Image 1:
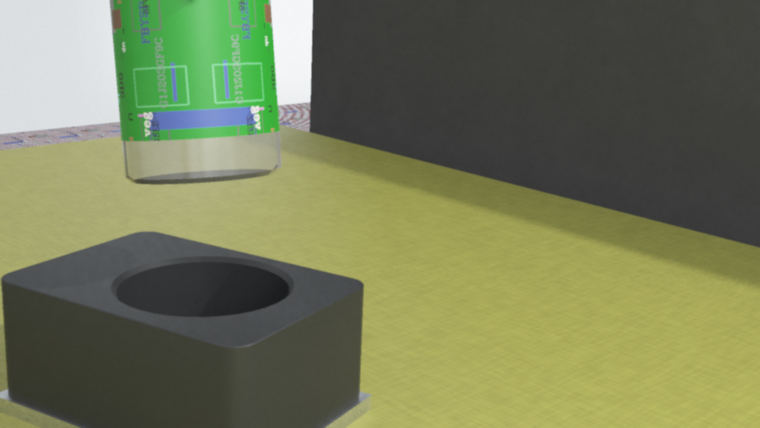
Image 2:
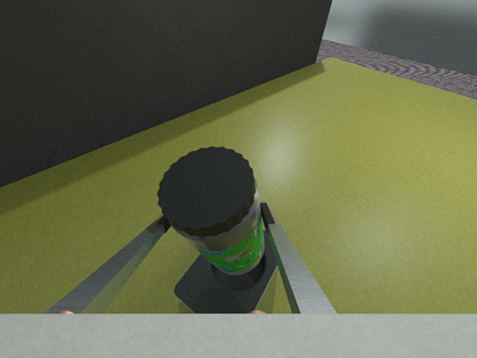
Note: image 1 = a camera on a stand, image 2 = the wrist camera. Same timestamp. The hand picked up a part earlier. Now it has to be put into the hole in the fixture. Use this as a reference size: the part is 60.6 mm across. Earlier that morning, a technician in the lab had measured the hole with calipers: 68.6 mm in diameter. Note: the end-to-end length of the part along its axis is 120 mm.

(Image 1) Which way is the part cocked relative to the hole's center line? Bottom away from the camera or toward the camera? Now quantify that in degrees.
Toward, 9 degrees
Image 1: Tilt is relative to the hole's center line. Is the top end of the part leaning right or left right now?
Left
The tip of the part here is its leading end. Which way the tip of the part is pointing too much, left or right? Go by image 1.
It points too much to the right.
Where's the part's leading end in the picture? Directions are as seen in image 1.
[204, 176]
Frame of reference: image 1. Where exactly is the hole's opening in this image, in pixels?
[204, 284]
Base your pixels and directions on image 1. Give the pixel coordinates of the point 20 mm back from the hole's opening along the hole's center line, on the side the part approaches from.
[203, 236]
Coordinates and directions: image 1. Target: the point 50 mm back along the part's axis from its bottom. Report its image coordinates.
[194, 47]
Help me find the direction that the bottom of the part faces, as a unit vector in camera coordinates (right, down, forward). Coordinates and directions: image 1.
[0.05, 0.99, 0.13]
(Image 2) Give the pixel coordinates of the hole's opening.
[237, 258]
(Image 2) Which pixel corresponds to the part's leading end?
[236, 244]
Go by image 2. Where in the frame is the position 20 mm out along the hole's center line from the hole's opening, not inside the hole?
[237, 253]
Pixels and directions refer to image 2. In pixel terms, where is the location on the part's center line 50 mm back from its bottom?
[227, 227]
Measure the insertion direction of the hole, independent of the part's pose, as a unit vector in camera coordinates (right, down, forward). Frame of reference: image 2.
[0.00, 0.65, 0.76]
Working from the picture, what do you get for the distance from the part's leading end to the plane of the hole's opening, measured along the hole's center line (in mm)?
44.3 mm
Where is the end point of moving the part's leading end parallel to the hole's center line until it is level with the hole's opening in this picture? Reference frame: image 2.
[236, 258]
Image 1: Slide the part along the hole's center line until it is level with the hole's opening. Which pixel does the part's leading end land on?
[205, 283]
